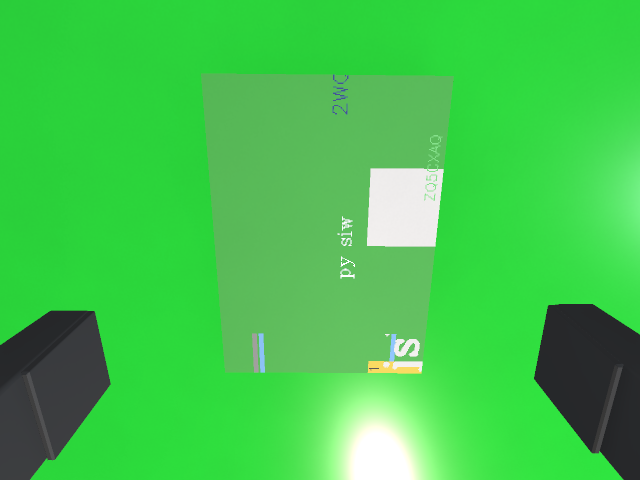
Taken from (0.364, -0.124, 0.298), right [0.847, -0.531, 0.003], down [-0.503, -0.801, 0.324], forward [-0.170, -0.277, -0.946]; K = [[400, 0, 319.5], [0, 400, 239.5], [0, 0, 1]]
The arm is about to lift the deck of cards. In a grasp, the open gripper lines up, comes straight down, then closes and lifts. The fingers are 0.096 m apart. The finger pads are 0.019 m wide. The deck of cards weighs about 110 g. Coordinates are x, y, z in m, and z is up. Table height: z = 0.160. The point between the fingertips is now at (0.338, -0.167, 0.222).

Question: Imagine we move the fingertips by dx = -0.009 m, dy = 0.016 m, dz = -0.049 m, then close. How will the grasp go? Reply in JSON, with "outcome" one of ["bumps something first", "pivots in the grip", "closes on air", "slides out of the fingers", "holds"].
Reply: {"outcome": "bumps something first"}

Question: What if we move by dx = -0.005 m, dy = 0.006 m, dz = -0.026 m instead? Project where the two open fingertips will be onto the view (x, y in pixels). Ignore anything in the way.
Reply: (124, 288) and (468, 283)

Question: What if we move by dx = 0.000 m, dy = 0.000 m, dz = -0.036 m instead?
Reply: (163, 280) and (478, 276)

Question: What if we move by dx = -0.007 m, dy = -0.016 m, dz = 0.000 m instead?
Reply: (126, 411) and (536, 406)

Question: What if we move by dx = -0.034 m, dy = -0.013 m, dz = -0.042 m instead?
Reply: (117, 351) and (398, 347)
